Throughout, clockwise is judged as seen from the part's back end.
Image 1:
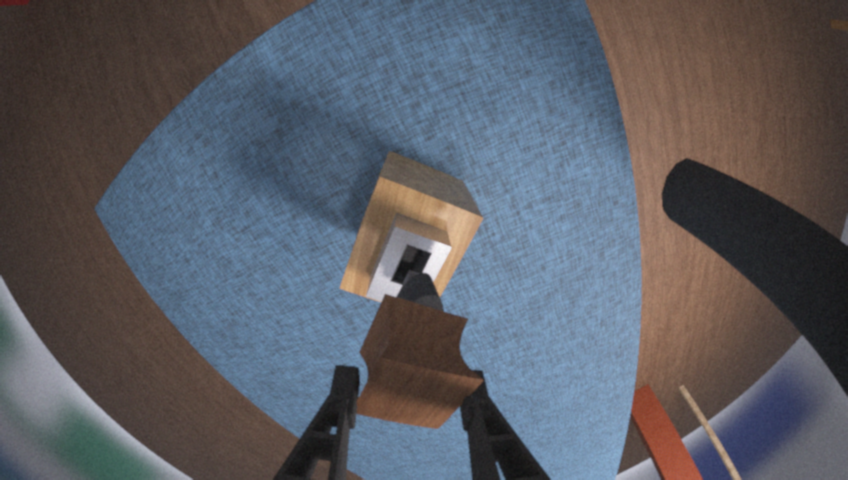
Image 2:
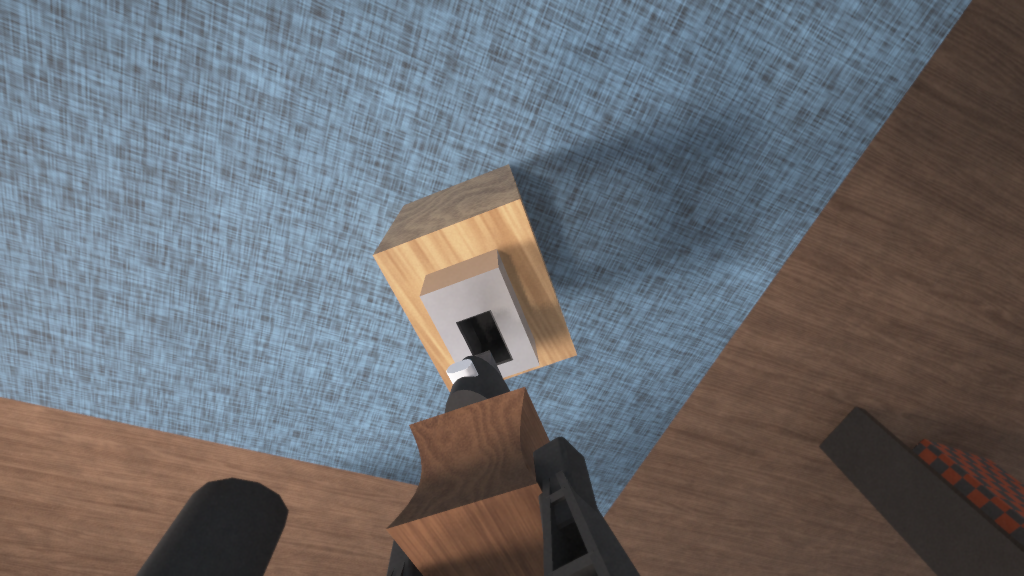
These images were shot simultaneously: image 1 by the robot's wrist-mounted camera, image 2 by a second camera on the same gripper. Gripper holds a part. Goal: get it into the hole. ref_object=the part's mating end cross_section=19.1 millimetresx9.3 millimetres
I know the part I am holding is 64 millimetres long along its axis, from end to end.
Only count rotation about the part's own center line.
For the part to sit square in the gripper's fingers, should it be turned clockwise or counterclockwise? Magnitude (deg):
Counterclockwise, 18°
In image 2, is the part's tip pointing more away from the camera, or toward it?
Away
